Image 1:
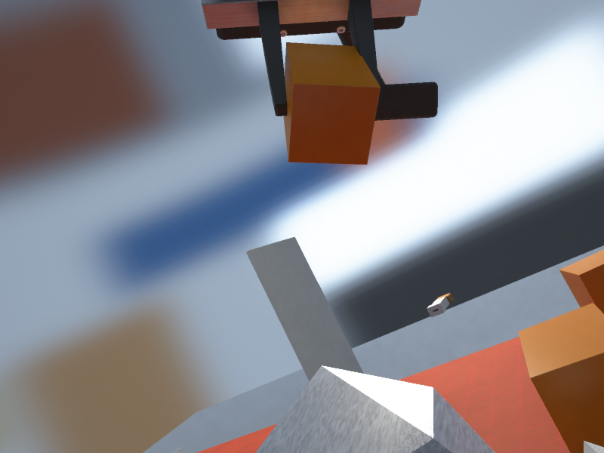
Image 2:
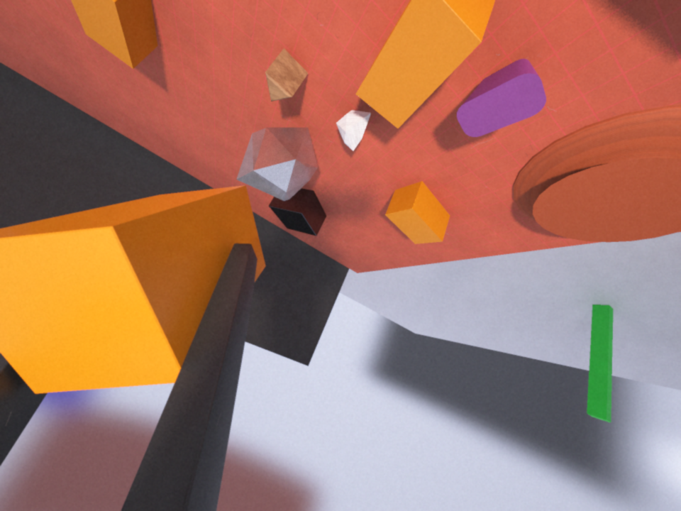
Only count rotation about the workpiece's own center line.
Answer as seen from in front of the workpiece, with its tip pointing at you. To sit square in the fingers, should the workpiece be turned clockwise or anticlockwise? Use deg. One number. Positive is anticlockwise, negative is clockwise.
7
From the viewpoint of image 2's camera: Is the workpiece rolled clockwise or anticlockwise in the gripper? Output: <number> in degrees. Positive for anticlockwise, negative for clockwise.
7
